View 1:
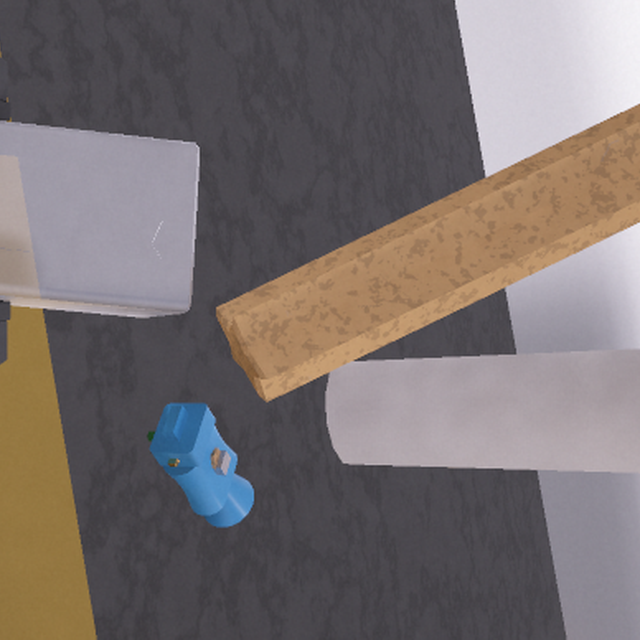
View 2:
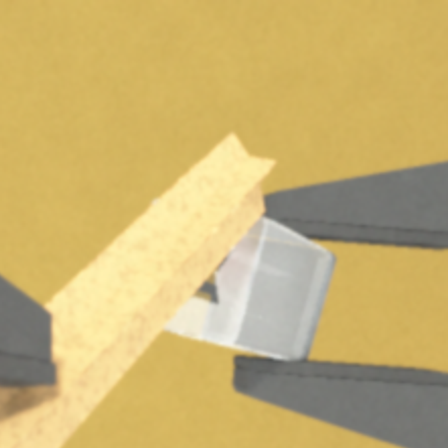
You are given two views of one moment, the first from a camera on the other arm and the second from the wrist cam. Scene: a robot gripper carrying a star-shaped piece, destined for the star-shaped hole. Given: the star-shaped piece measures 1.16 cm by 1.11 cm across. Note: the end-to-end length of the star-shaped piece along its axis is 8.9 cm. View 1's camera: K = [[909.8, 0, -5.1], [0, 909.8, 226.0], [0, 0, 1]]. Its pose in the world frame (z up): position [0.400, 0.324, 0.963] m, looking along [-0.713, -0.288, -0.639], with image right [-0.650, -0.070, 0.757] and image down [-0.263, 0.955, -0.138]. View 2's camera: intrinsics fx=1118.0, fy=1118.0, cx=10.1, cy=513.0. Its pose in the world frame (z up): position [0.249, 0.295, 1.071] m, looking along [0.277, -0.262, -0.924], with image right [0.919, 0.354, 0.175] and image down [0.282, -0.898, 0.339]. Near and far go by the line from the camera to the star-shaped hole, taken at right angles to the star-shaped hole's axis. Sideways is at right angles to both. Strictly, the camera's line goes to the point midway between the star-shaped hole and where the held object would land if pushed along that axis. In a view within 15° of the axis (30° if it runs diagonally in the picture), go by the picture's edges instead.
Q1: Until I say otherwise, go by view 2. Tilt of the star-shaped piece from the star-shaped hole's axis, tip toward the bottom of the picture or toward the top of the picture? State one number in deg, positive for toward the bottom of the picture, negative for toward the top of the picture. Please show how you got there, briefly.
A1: Tip at (237, 175)
50 mm back along its center line: (84, 333)
If it were straight, that would be at (44, 62)
The difference has a component of 228.0 px toward the bottom of the picture
At about 9.93 px/mm, that's 228.0 / 9.93 = 23.0 mm
Its back end leans asin(23.0 / 50) = 27° that way, so its tip points toward the top of the picture
Final answer: -27

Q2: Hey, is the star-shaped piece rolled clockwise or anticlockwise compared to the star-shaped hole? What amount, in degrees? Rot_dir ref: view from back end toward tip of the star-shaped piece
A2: clockwise, 8°

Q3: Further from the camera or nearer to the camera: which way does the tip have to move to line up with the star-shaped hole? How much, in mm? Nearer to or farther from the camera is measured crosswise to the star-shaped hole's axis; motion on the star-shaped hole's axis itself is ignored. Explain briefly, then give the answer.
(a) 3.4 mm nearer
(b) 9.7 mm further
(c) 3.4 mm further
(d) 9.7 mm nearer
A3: View 2: tip at (237, 175), star-shaped hole at (191, 269)
View 1: tip at (239, 354), star-shaped hole at (170, 236)
Let g be the gap along the axis, d the offset away from view 2's camera, and s the offset downward in view 2
s ≈ -14.3 mm
In view 2 it looks -1.1 mm out along the axis: 0.45 g + 0.89 d + 0.08 s = -1.1
In view 1 it looks 8.8 mm out along the axis: 0.96 g - 0.26 d - 0.1 s = 8.8
Solving: g = 6.8 mm, d = -3.4 mm
Final answer: c

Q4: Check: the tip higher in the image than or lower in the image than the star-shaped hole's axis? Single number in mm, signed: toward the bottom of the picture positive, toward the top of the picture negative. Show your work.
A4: Tip at (237, 175), star-shaped hole at (191, 269)
Gap along the axis ≈ 6.7 mm
Pushed straight in, it lands at (256, 186)
Its miss has a component of 102.9 px toward the top of the picture
Scale that way ≈ 7.18 px/mm
Offset = 102.9 / 7.18 = 14.3 mm
Final answer: -14.3

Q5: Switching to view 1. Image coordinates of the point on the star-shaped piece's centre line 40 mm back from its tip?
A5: (568, 195)

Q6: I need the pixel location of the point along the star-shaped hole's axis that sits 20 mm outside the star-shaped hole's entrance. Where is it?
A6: (331, 253)

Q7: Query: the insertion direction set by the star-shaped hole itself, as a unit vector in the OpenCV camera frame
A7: [-0.99, -0.10, -0.09]

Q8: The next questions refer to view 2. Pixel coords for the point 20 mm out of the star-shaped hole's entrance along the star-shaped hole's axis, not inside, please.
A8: (128, 246)

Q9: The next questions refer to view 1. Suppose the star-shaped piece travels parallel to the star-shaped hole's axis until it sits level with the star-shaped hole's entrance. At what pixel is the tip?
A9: (180, 349)

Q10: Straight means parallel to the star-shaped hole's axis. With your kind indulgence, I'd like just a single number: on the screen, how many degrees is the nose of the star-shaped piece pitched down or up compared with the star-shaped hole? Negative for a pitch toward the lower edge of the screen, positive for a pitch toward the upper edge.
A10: -31°

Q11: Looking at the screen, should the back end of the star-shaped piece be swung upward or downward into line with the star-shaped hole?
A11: downward
